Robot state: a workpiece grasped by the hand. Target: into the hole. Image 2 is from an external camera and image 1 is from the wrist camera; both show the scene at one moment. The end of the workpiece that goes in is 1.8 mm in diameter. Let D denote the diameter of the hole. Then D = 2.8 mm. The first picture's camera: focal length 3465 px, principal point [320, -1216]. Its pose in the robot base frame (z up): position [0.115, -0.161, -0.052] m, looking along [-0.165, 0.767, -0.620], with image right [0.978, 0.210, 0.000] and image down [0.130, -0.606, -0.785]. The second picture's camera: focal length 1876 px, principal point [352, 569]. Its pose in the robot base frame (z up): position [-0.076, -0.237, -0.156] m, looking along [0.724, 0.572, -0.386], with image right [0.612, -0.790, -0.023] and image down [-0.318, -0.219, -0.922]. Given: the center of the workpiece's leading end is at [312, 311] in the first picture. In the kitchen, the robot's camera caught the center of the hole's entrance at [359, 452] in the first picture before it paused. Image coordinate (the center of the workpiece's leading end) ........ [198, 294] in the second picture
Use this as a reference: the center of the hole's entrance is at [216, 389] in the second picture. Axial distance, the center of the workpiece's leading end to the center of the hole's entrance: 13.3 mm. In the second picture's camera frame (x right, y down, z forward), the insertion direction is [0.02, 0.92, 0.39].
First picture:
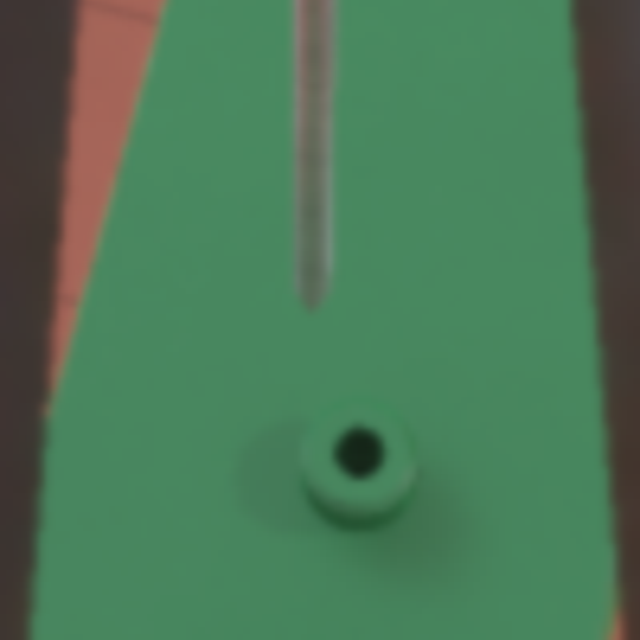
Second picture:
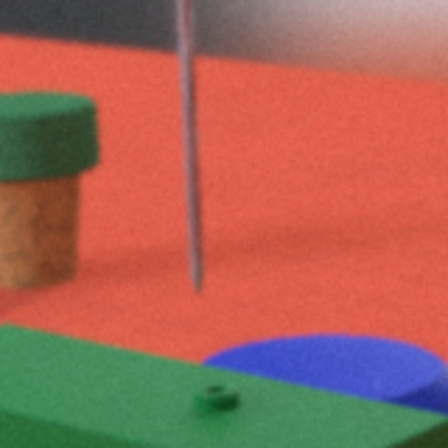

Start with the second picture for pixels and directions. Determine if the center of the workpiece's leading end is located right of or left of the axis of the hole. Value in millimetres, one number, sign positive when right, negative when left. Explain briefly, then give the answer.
Tip at [198, 294], hole at [216, 389]
Gap along the axis ≈ 13.3 mm
Pushed straight in, it lands at [204, 394]
Its miss has a component of 12.4 px left
Scale that way ≈ 7.63 px/mm
Offset = 12.4 / 7.63 = 1.6 mm
=> -1.6

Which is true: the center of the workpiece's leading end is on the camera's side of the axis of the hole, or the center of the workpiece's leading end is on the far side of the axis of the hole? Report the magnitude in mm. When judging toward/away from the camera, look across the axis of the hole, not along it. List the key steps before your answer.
The second picture: tip at [198, 294], hole at [216, 389]
The first picture: tip at [312, 311], hole at [359, 452]
Let g be the gap along the axis, d the offset away from the second picture's camera, and s the offset to the right in the second picture
s ≈ -1.6 mm
In the second picture it looks 12.2 mm out along the axis: 0.96 g + 0.29 d = 12.2
In the first picture it looks -2.4 mm across the axis (right is positive): 0.85 d + 0.53 s = -2.4
Solving: g = 13.3 mm, d = -1.8 mm
=> camera's side, 1.8 mm
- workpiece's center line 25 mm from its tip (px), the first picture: [315, 28]
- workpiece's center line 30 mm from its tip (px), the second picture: [187, 53]
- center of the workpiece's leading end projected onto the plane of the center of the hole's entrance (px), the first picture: [312, 443]

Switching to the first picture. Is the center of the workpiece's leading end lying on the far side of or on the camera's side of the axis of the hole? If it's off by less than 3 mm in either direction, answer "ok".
ok

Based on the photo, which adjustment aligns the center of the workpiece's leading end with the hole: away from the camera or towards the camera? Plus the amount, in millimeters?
towards, 0.4 mm
